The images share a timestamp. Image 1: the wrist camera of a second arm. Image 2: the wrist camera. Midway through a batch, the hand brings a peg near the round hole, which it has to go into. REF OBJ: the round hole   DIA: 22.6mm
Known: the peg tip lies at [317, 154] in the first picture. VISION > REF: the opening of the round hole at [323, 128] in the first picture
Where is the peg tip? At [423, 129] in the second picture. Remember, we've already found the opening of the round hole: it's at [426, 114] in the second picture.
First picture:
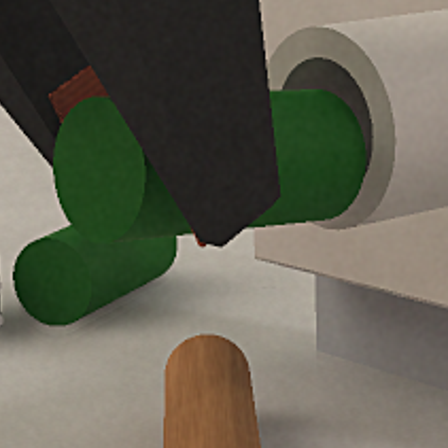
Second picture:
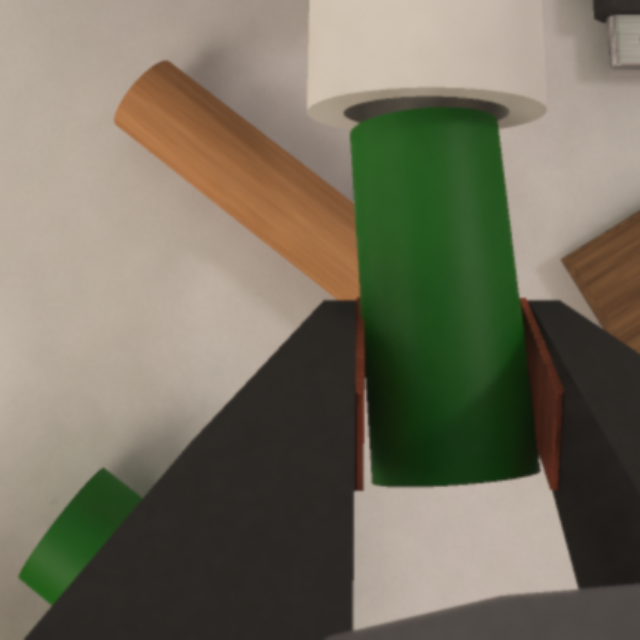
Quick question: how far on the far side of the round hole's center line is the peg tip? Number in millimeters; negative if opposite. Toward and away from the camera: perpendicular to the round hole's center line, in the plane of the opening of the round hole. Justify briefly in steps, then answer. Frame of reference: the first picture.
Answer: The first picture: tip at [317, 154], round hole at [323, 128]
The second picture: tip at [423, 129], round hole at [426, 114]
Let g be the gap along the axis, d the offset away from the first picture's camera, and s the offset downward in the first picture
s ≈ 3.9 mm
In the first picture it looks 1.7 mm out along the axis: 0.76 g + 0.65 d - 0.01 s = 1.7
In the second picture it looks -0.4 mm across the axis (right is positive): -0.99 d + 0.15 s = -0.4
Solving: g = 1.4 mm, d = 1.0 mm
Answer: 1.0
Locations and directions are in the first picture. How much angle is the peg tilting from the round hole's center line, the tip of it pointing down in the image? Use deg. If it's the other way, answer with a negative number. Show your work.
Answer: Tip at [317, 154]
30 mm back along its center line: [174, 164]
If it were straight, that would be at [165, 182]
The difference has a component of 16.2 px up in the image
At about 6.79 px/mm, that's 16.2 / 6.79 = 2.4 mm
Its tail end leans asin(2.4 / 30) = 5° that way, so its tip points down in the image
Answer: 5
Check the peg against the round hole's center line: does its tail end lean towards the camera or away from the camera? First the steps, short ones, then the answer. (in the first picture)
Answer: Tip at [317, 154]
30 mm back along its center line: [174, 164]
If it were straight, that would be at [165, 182]
The difference has a component of 10.9 px towards the camera
At about 3.97 px/mm, that's 10.9 / 3.97 = 2.7 mm
Its tail end leans asin(2.7 / 30) = 5° that way, so its tip points away from the camera
Answer: towards
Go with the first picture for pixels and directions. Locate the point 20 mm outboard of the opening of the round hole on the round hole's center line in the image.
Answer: [224, 145]
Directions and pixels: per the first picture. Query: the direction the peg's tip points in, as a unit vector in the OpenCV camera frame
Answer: [0.75, -0.03, 0.66]
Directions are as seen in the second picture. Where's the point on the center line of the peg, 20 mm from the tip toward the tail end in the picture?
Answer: [437, 274]
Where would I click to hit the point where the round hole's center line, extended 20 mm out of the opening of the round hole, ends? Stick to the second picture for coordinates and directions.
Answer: [428, 264]
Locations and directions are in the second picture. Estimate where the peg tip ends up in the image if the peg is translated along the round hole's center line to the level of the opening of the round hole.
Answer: [423, 119]
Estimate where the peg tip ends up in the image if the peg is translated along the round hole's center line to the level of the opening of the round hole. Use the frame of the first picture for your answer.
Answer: [324, 153]
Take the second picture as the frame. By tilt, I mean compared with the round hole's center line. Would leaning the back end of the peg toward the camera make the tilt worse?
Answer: Yes
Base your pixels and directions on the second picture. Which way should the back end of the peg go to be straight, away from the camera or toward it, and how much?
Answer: Away from the camera, 5 degrees.
